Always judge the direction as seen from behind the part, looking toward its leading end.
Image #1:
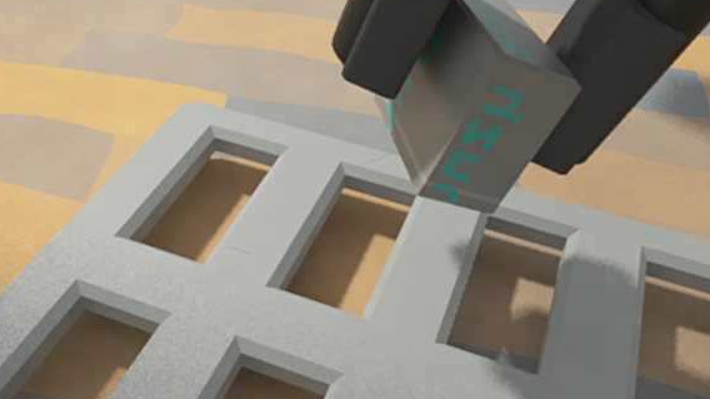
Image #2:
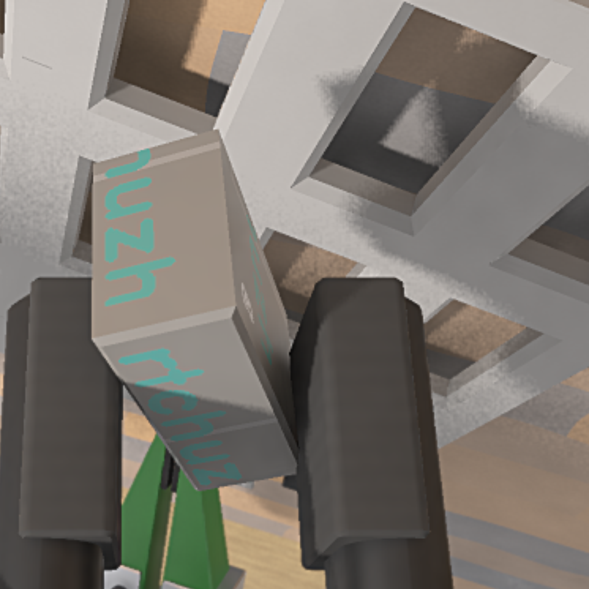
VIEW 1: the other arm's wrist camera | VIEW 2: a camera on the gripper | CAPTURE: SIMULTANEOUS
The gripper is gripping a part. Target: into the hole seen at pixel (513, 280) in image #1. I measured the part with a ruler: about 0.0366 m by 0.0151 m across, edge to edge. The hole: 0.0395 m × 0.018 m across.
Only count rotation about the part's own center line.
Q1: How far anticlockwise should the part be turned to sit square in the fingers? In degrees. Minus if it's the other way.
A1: -19
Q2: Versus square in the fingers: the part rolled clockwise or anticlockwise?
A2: Anticlockwise
